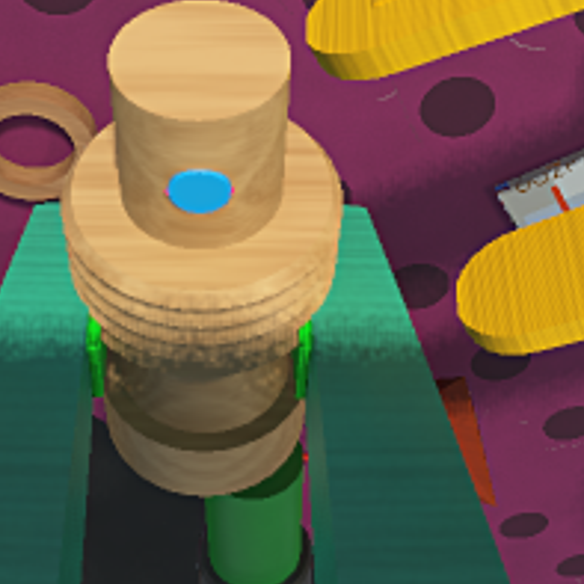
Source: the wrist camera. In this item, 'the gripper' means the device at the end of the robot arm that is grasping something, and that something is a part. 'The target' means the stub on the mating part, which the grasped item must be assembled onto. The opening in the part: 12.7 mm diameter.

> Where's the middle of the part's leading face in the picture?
(205, 409)

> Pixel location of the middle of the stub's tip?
(252, 456)

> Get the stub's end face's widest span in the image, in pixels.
102 px

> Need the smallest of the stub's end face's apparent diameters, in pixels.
83 px

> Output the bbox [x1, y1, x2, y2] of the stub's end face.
[201, 416, 303, 499]

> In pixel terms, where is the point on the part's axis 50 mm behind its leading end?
(199, 65)

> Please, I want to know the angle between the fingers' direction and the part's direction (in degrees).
81.0 deg

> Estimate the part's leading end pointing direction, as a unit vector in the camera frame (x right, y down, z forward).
[0.01, 0.62, 0.78]

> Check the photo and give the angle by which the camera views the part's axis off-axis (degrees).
31.0 deg

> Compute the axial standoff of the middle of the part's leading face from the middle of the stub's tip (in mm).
8.0 mm

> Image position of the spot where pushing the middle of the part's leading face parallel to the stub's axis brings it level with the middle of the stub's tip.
(208, 451)

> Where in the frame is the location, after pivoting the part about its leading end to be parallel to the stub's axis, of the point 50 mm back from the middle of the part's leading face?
(177, 23)

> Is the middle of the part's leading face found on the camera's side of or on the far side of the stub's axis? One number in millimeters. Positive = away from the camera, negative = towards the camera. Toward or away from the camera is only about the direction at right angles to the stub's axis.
+1.0

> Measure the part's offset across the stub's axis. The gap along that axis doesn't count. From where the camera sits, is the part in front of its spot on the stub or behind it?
behind

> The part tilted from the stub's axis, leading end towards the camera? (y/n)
no

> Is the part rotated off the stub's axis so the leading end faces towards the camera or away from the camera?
away

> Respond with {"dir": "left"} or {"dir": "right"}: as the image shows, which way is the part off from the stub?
{"dir": "left"}

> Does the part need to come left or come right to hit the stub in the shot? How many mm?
Right, 5.0 mm

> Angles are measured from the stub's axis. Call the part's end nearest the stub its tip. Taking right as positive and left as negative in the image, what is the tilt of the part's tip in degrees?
-1.8°

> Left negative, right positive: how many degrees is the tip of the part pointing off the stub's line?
-1.8°
